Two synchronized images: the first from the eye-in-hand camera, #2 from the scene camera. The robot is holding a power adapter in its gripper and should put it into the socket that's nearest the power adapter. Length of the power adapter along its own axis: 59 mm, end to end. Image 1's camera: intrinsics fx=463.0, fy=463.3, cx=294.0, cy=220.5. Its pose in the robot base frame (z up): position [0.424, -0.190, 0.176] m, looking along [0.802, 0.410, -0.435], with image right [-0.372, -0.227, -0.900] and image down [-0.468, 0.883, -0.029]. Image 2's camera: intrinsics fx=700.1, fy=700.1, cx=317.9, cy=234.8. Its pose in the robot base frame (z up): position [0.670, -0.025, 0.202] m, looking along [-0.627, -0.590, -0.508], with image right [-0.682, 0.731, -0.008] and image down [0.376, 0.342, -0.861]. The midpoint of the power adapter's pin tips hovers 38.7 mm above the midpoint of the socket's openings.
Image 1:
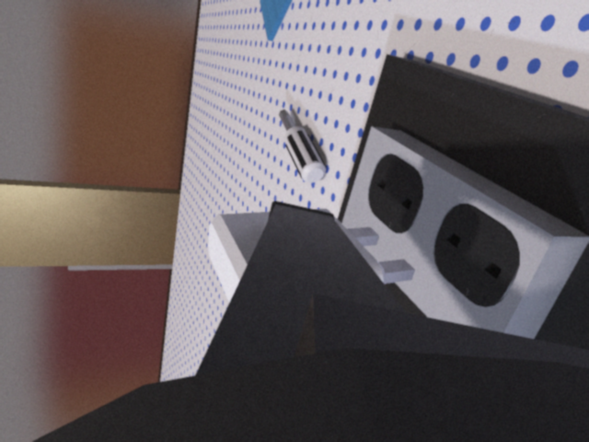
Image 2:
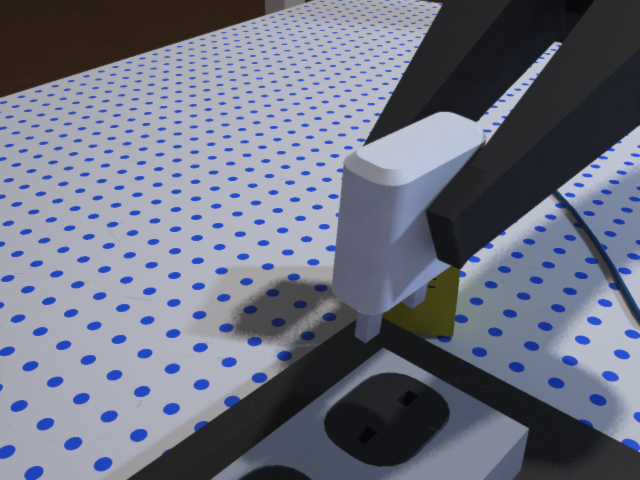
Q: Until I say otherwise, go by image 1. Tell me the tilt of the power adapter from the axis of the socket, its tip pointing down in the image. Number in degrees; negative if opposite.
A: -5
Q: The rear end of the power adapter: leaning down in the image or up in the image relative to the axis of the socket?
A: down
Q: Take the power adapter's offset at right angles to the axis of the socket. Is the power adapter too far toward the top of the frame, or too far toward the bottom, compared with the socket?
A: Too far toward the top
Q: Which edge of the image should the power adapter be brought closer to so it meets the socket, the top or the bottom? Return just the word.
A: bottom
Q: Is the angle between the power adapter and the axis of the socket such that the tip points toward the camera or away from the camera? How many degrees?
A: 3° toward
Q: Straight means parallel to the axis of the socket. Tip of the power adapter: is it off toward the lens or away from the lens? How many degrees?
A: Toward the lens, 3°
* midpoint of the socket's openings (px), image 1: (472, 253)
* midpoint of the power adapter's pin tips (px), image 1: (391, 251)
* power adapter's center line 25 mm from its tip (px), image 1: (326, 258)
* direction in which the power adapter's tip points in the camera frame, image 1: [0.92, -0.06, 0.39]
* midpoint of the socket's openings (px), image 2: (387, 415)
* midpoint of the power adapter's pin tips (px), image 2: (390, 318)
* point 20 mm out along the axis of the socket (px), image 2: (390, 368)
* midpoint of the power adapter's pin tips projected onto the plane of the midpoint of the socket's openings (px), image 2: (385, 414)
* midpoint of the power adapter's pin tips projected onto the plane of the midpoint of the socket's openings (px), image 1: (473, 251)
